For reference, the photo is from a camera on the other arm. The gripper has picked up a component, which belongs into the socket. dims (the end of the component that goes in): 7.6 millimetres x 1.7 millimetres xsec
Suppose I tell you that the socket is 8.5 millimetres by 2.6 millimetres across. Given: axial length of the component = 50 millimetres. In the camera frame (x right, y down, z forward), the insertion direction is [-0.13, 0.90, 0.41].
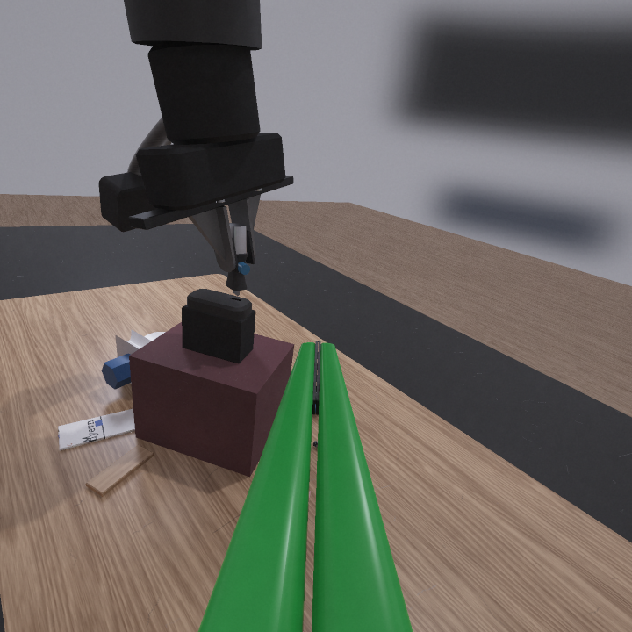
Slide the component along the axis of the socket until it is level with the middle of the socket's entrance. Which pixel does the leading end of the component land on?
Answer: x=235, y=301
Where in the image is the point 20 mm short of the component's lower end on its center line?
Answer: x=236, y=267
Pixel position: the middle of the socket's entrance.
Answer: x=235, y=299
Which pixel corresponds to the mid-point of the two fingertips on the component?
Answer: x=238, y=266
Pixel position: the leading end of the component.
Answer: x=236, y=294
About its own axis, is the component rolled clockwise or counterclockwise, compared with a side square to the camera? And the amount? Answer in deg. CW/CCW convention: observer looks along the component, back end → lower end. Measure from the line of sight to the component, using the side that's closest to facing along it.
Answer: Can't tell exactly from this view: somewhere between 21° counterclockwise and 65° counterclockwise. A closer look or another angle would help.
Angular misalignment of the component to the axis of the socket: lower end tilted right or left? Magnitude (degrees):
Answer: 2° right
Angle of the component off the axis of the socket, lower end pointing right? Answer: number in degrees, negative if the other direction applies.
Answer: 2
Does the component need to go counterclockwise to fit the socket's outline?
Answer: Yes
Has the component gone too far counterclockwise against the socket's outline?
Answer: No
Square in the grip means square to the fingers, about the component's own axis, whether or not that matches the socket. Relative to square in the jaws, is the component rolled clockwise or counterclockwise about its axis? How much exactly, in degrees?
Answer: Can't tell exactly from this view: probably between 25° clockwise and 19° counterclockwise. I'd look again from closer, or from another side.
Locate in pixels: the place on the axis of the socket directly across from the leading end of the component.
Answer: x=236, y=291
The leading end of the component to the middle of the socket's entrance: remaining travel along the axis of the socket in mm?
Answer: 6 mm
